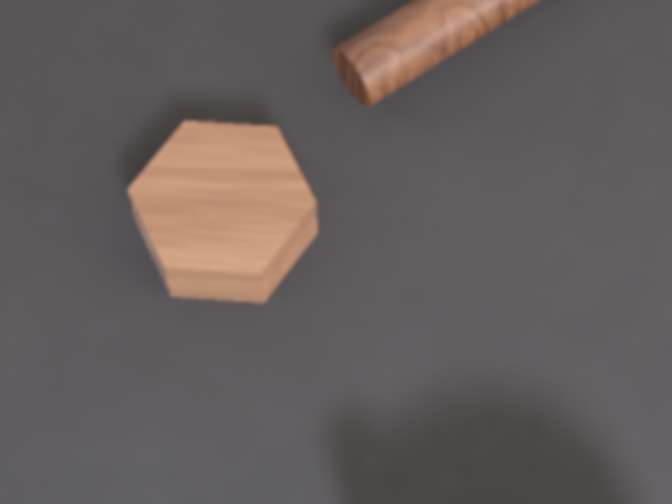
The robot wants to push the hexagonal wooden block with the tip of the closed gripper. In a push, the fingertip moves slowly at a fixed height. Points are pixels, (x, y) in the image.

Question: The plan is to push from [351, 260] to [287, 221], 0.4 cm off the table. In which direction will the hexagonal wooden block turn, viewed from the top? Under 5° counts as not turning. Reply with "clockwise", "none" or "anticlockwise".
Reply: anticlockwise
